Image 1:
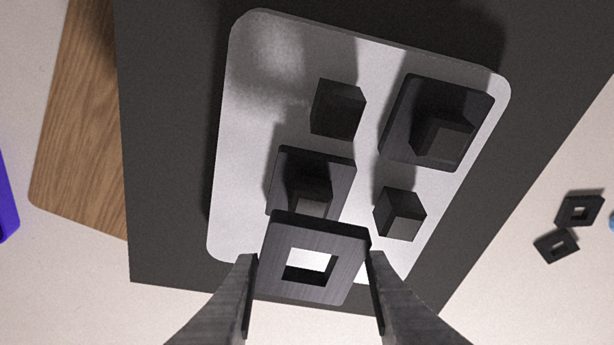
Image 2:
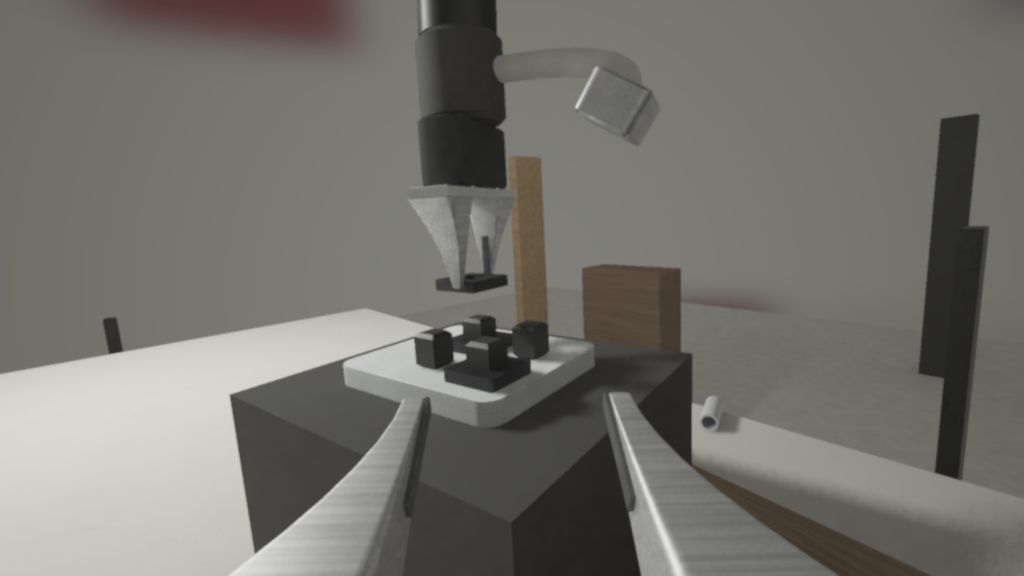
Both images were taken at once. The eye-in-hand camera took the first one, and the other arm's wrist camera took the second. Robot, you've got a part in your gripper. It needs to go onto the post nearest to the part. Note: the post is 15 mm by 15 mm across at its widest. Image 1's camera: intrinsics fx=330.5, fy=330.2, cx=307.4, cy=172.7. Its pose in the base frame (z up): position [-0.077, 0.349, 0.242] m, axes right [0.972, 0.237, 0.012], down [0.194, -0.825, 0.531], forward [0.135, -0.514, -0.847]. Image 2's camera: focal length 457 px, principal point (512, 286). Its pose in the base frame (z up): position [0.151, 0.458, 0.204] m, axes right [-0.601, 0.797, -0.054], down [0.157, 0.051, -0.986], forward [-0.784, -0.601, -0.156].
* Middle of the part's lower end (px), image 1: (308, 252)
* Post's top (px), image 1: (309, 211)
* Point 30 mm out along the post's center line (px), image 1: (311, 273)
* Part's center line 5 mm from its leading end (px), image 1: (309, 264)
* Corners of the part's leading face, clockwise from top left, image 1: (272, 207), (370, 227), (339, 290), (253, 276)
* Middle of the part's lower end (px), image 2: (472, 287)
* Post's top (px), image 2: (478, 316)
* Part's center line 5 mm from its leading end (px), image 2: (471, 279)
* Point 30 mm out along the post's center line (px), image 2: (475, 269)
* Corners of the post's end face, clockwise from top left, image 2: (466, 317), (477, 314), (491, 315), (479, 319)
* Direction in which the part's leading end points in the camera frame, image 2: [0.05, 0.99, 0.16]
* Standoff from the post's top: 18 mm
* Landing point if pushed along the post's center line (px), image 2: (474, 316)
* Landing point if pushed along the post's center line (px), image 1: (308, 218)
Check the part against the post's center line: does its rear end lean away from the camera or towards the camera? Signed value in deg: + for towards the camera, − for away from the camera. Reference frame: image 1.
0
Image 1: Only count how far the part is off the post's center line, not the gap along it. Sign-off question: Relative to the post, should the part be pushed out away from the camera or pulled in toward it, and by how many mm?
In toward the camera, 3 mm
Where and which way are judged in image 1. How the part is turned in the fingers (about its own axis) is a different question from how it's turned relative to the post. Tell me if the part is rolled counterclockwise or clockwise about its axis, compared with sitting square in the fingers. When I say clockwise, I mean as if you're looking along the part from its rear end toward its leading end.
Clockwise
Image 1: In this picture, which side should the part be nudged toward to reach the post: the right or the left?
It should be nudged toward the right.
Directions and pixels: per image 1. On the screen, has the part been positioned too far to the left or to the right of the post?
It has been positioned too far to the left.
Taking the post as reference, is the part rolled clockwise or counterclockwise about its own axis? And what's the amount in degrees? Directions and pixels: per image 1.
Clockwise, 1°
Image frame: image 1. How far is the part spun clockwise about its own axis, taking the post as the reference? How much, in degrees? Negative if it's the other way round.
1
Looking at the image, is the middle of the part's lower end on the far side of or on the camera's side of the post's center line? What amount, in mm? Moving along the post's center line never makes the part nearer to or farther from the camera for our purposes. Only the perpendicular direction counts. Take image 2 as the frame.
Far side, 2 mm
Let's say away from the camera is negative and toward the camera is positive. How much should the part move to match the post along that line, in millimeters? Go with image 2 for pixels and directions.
+2 mm
